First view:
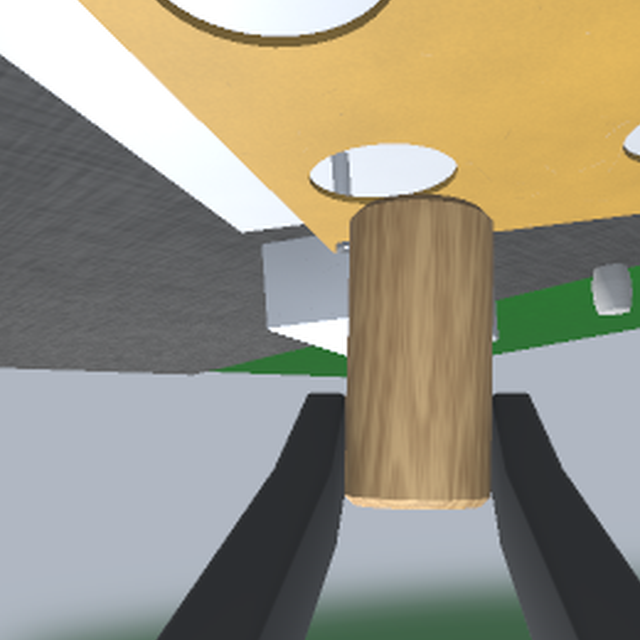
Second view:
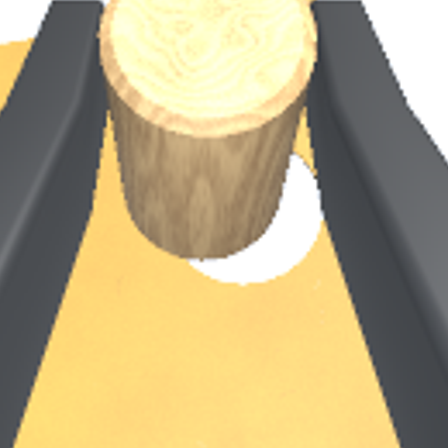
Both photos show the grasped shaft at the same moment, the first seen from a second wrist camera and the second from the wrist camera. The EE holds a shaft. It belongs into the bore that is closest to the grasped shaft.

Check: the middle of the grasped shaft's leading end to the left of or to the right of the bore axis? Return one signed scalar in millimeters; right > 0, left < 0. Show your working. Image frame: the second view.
Leading end at [202, 186], bore at [243, 205]
Gap along the axis ≈ 9.2 mm
Pushed straight in, it lands at [206, 201]
Its miss has a component of 35.9 px left
Scale that way ≈ 4.79 px/mm
Offset = 35.9 / 4.79 = 7.5 mm
Final answer: -7.5
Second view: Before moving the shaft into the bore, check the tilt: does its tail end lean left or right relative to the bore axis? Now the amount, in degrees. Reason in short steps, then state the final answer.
Leading end at [202, 186]
50 mm back along its center line: [206, 72]
If it were straight, that would be at [176, 72]
The difference has a component of 29.6 px right
At about 6.39 px/mm, that's 29.6 / 6.39 = 4.6 mm
Its tail end leans asin(4.6 / 50) = 5° that way, so its leading end points left
Final answer: right, 5 deg
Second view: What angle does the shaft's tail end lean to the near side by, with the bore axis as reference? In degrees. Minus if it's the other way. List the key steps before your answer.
If it were straight, the shaft would be seen about 21° from end-on
It's seen about 21° from end-on
Its tail end leans 21 - 21 = 0°
Final answer: 0
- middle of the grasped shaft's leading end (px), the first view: [422, 217]
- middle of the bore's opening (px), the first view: [383, 177]
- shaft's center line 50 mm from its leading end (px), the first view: [418, 442]
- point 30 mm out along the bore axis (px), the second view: [236, 149]
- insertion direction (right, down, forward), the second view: [0.08, 0.49, 0.87]
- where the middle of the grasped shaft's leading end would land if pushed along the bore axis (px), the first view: [418, 176]
